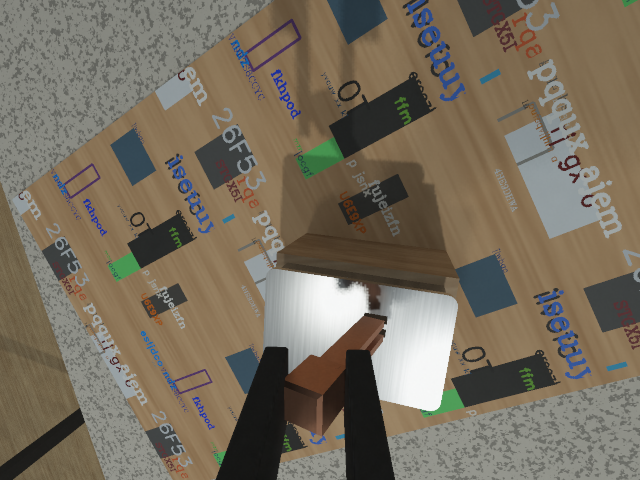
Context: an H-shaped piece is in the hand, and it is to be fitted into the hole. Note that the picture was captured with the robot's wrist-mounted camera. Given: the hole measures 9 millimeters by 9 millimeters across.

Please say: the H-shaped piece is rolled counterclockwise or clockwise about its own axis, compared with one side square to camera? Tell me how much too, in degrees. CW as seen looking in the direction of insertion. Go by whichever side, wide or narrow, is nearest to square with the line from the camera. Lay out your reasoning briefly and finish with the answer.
Across its tip, its midline runs from [362, 325] to [383, 331]
Square to the camera, that would run from [364, 320] to [381, 336]
So it's rolled about 34° counterclockwise
Answer: 34 degrees counterclockwise

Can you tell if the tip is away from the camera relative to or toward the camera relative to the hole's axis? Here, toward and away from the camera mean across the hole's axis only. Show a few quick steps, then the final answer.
Tip at [373, 328], hole at [374, 325]
Gap along the axis ≈ 9.4 mm
Pushed straight in, it lands at [375, 317]
Its miss has a component of 7.6 px toward the camera
Scale that way ≈ 2.37 px/mm
Offset = 7.6 / 2.37 = 3.2 mm
Answer: Toward

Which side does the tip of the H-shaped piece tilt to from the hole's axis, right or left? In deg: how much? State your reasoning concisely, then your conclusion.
Tip at [373, 328]
30 mm back along its center line: [335, 370]
If it were straight, that would be at [362, 377]
The difference has a component of 28.6 px left
At about 3.62 px/mm, that's 28.6 / 3.62 = 7.9 mm
Its back end leans asin(7.9 / 30) = 15° that way, so its tip points right
Answer: 15 degrees right
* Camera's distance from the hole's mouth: 13.7 cm
